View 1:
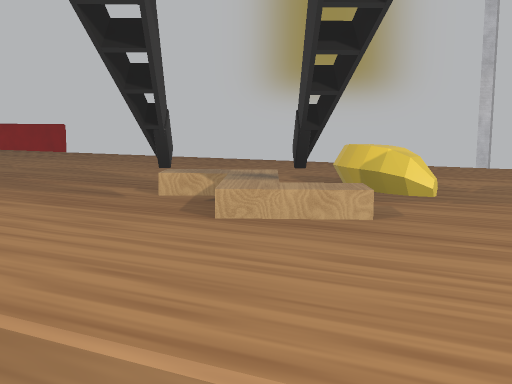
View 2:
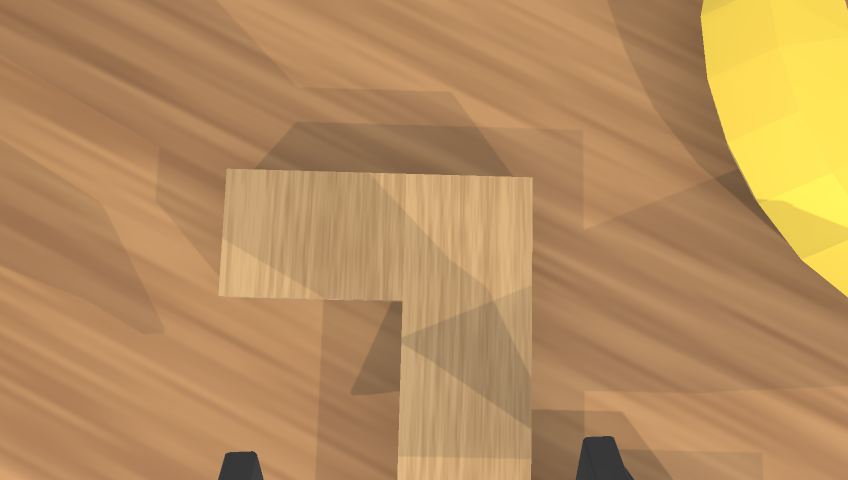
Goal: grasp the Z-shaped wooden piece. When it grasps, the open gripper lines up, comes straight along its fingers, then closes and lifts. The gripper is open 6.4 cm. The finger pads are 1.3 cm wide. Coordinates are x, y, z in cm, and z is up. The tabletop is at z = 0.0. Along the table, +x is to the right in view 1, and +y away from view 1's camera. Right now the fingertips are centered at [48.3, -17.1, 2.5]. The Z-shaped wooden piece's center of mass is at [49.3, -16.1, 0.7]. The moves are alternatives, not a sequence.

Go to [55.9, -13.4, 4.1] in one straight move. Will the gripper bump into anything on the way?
No

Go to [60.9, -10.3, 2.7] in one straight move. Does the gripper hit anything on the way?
Yes.

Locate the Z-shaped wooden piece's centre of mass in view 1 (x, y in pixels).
[251, 189]

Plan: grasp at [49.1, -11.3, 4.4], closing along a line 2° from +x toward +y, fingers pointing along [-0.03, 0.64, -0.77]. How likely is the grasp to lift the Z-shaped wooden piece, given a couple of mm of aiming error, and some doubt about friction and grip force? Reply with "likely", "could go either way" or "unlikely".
unlikely

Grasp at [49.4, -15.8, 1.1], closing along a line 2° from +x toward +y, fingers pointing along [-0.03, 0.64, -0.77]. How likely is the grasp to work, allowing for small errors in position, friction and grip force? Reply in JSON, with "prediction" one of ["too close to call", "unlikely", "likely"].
{"prediction": "likely"}

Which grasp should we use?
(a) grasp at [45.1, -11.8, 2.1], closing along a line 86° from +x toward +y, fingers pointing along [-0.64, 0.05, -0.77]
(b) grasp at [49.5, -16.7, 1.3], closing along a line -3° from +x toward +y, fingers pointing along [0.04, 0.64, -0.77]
(b)

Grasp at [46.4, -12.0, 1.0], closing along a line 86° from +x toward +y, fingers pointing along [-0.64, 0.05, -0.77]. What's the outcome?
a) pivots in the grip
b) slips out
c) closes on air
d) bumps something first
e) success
e

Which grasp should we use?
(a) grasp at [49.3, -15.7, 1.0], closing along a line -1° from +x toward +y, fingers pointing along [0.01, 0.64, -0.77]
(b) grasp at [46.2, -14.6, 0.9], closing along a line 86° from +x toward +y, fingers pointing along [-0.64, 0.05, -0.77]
(a)

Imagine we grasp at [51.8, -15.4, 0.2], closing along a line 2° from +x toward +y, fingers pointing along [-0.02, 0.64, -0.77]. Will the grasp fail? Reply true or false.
true

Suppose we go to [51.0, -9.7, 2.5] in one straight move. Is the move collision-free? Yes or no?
Yes

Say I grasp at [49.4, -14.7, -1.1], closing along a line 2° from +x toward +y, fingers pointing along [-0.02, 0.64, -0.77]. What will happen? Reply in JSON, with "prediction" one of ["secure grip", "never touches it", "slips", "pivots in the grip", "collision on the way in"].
{"prediction": "collision on the way in"}

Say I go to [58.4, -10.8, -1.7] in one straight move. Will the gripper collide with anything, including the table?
Yes.

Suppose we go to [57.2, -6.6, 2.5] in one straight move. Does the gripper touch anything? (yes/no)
yes
